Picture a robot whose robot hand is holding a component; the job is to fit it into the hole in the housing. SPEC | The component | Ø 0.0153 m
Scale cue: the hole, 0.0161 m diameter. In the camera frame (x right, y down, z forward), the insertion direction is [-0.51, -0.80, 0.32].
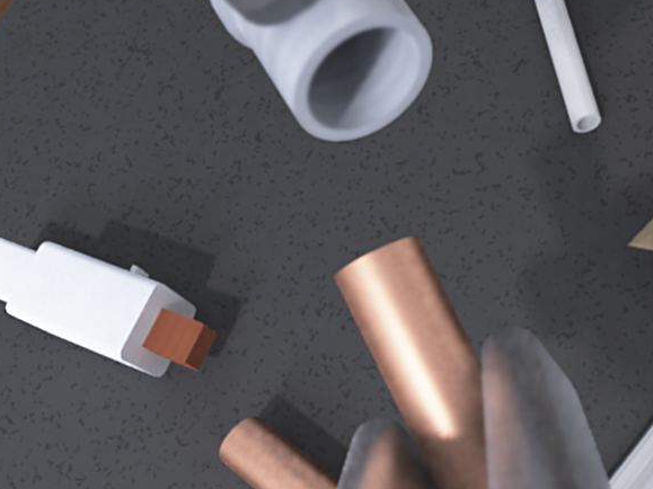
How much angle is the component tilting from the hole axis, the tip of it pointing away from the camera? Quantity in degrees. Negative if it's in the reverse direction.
-19.6
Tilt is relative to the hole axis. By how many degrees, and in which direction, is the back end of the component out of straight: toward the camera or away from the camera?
19.6°, away from the camera
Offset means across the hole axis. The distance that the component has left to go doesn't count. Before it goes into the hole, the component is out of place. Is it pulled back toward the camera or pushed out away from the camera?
Pushed out
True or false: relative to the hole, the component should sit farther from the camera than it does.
False
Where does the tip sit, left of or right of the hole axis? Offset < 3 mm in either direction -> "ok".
Left
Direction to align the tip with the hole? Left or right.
Right
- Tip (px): (376, 257)
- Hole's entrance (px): (365, 81)
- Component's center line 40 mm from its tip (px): (484, 475)
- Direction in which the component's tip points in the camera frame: [-0.44, -0.90, -0.02]
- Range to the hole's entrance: 10.1 cm
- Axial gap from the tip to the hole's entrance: 5.6 mm
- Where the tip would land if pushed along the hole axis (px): (360, 232)
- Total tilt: 20.8°
